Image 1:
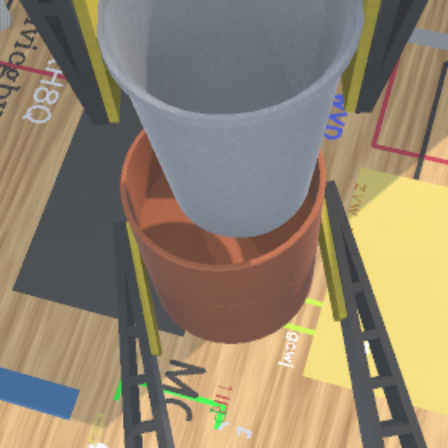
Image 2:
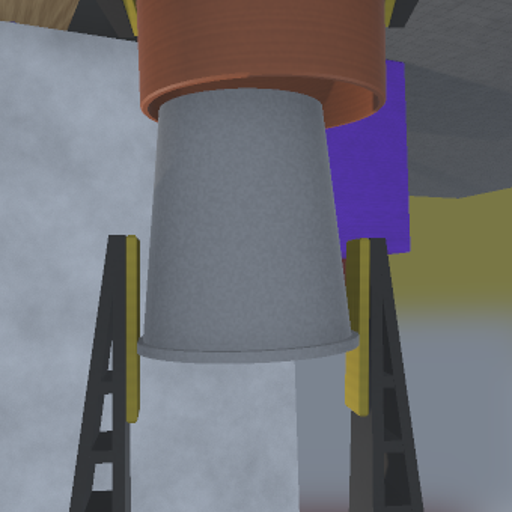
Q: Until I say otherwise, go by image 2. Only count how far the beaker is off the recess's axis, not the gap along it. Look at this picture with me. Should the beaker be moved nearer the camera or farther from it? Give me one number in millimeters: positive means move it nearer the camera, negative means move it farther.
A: -1.0 mm
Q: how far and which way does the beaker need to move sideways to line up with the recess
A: 4.5 mm right
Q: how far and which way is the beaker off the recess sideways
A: 4.5 mm left
